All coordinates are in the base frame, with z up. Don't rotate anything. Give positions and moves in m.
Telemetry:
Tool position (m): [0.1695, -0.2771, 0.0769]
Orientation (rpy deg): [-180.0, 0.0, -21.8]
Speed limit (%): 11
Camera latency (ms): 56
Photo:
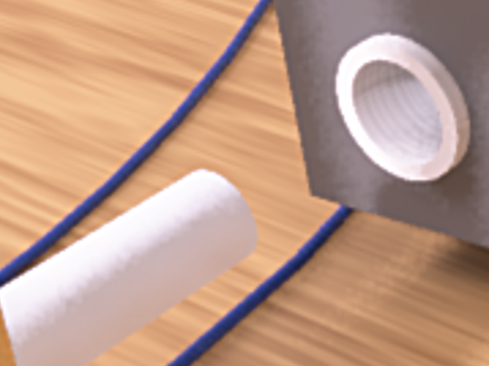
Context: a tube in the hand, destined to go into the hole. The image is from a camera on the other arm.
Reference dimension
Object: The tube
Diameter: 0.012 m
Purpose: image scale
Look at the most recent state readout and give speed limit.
11%
